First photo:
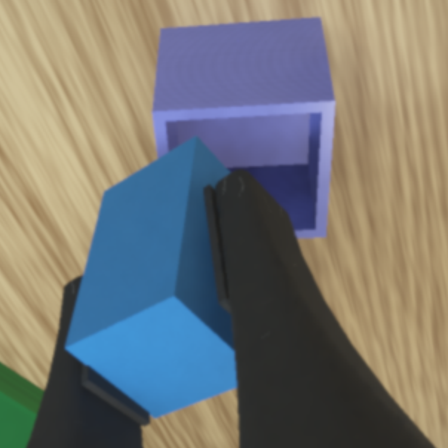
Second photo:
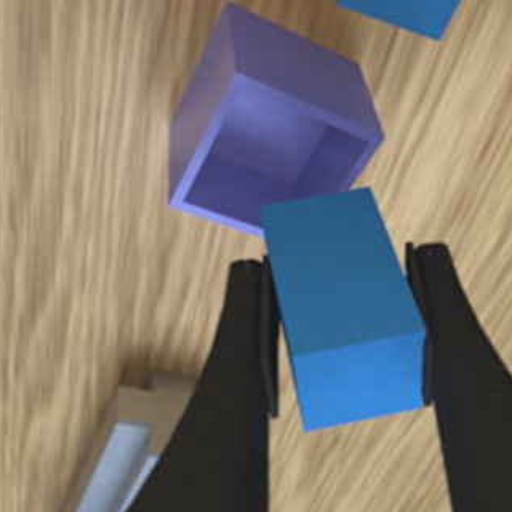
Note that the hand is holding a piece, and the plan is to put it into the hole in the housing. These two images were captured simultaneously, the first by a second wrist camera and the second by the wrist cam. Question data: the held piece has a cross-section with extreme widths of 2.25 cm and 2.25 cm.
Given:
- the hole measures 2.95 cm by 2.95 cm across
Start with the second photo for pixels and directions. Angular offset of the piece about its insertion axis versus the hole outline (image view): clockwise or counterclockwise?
counterclockwise

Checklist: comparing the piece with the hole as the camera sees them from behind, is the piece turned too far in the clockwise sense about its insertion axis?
No

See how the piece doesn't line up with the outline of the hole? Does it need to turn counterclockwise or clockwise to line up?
clockwise

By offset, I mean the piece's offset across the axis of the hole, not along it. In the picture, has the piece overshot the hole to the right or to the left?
It has overshot to the right.

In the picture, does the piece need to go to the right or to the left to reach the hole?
It needs to go to the left.

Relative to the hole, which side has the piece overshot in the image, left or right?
Right

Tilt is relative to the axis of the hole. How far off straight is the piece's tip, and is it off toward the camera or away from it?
2°, toward the camera

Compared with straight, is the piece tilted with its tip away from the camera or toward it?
It's tilted with its tip toward the camera.

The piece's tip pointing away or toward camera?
toward

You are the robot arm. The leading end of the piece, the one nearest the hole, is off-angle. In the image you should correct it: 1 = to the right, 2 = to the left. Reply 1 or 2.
1

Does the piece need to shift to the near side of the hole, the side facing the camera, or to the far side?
near

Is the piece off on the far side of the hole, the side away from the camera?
Yes

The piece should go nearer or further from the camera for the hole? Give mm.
Nearer, 10 mm.
